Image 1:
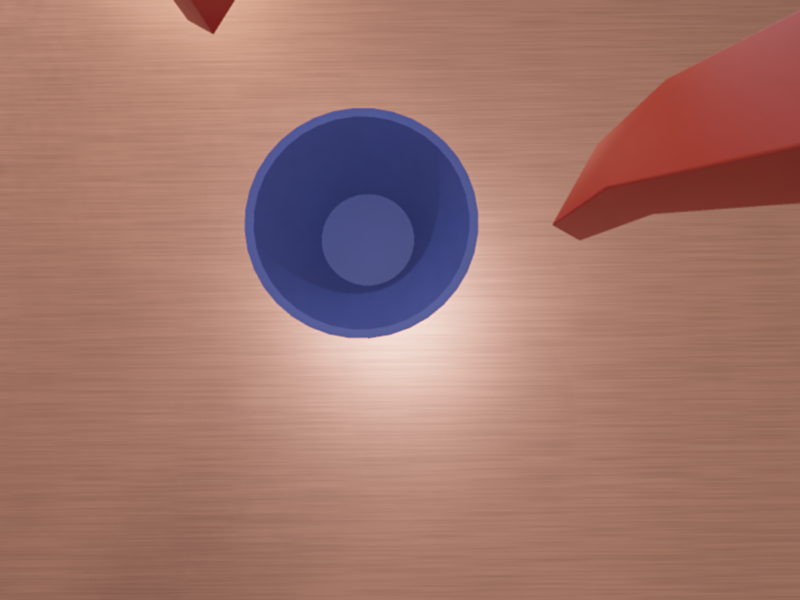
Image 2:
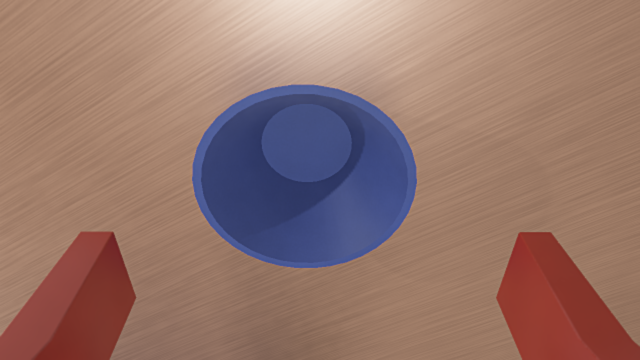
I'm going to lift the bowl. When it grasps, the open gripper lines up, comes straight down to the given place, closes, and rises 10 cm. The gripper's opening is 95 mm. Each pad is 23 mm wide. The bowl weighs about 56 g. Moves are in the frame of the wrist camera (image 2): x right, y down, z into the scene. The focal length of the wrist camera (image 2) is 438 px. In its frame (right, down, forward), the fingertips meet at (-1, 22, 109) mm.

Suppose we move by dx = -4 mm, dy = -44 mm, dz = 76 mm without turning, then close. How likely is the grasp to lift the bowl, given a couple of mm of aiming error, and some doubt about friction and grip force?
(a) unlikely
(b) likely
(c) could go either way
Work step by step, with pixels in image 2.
Open fingertips: (195, 127) and (419, 127)
Their height above the table: 17 mm
Way in: clear.
The fingers overlap it by 23 mm from their tips.
Width at the pads: 87 mm
Once gripped, the pads press on it about 10° from head-on.
Weight: about 56 g
Center of mass: (306, 161), 17 mm horizontally from the middle of where it's gripped
The pads can hold that.
Answer: b
